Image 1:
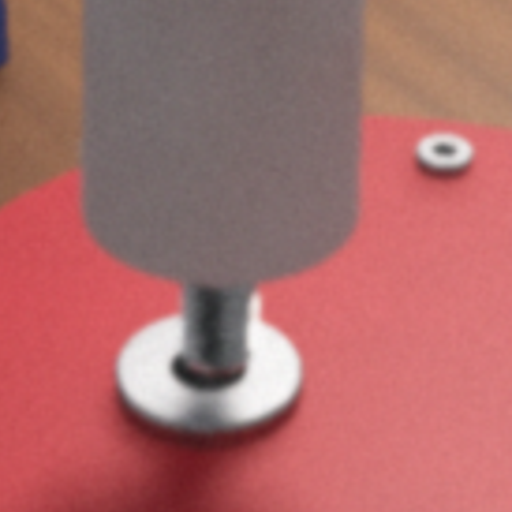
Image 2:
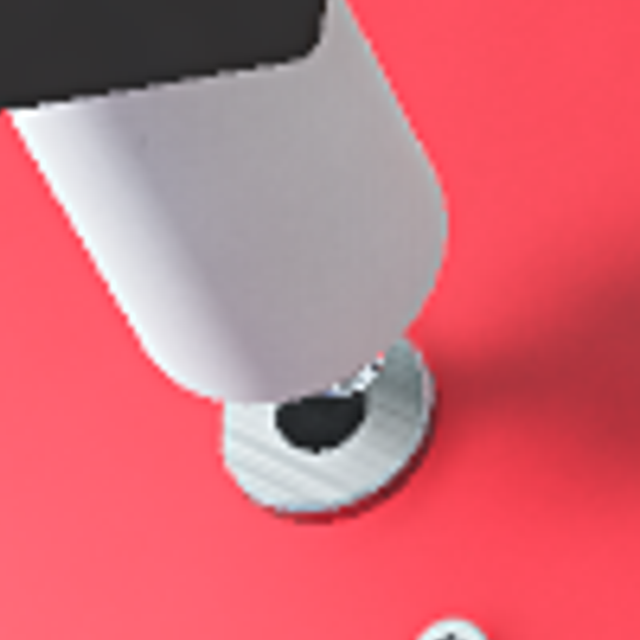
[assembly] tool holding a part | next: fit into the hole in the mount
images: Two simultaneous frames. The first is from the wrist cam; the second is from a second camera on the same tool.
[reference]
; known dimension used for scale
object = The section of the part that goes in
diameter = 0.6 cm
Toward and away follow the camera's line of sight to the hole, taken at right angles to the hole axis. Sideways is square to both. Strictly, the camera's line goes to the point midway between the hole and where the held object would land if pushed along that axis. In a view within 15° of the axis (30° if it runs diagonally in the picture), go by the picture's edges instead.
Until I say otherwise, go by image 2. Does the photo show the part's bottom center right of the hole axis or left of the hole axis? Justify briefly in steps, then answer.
Bottom at (342, 360), hole at (321, 409)
Gap along the axis ≈ 3.6 mm
Pushed straight in, it lands at (356, 385)
Its miss has a component of 41.4 px right
Scale that way ≈ 14.89 px/mm
Offset = 41.4 / 14.89 = 2.8 mm
Answer: right
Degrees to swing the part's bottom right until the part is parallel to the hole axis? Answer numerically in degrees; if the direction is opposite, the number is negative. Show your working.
Bottom at (342, 360)
30 mm back along its center line: (203, 107)
If it were straight, that would be at (203, 107)
The difference has a component of 0.0 px right
At about 17.88 px/mm, that's 0.0 / 17.88 = 0.0 mm
Its top leans asin(0.0 / 30) = 0° that way
Answer: 0
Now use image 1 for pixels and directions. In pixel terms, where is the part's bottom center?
(217, 351)
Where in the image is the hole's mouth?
(208, 367)
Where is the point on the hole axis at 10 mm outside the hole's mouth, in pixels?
(210, 264)
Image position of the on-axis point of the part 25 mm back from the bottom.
(222, 67)
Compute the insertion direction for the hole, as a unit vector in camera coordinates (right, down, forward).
[0.01, 0.72, 0.70]
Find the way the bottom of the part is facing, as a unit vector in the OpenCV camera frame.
[0.01, 0.72, 0.70]
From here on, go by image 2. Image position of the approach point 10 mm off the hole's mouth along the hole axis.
(280, 337)
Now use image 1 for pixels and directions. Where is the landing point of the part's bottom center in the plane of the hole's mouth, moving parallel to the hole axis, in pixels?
(217, 387)
